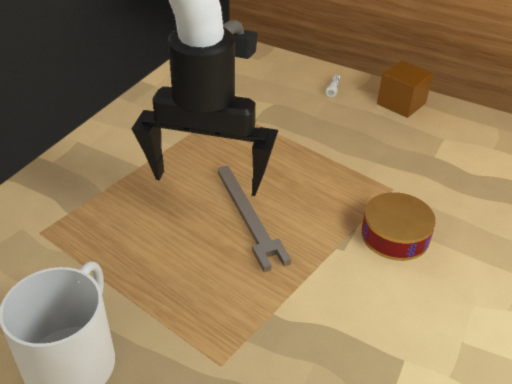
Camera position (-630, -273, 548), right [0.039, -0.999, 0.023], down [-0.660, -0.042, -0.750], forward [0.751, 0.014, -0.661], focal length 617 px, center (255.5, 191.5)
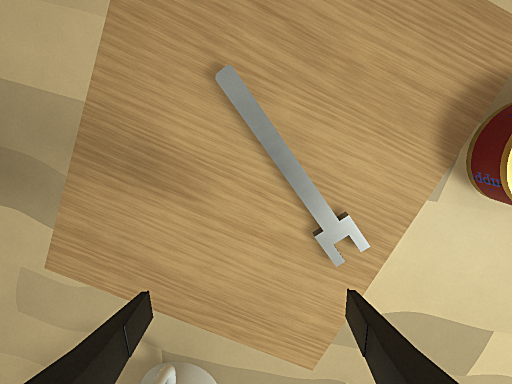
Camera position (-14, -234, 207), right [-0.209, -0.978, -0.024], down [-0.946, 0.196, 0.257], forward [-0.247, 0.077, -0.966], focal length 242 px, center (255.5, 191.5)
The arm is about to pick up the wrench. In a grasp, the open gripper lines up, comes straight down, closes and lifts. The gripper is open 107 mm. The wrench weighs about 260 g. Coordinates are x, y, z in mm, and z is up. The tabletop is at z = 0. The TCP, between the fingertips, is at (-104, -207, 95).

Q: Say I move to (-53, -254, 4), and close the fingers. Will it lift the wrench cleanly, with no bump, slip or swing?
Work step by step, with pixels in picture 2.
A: Open fingertips: (231, 170) and (358, 167)
Their height above the table: 4 mm
Way in: clear.
The fingers overlap it by 6 mm from their tips.
Width at the pads: 29 mm
Once gripped, the pads press on it head-on.
Weight: about 260 g
Center of mass: (298, 179), 11 mm horizontally from the middle of where it's gripped
The pads can hold that.
Answer: Yes.

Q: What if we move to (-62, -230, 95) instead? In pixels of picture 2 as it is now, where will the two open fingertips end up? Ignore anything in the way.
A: (167, 227) and (382, 223)

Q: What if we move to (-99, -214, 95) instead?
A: (159, 293) and (357, 291)
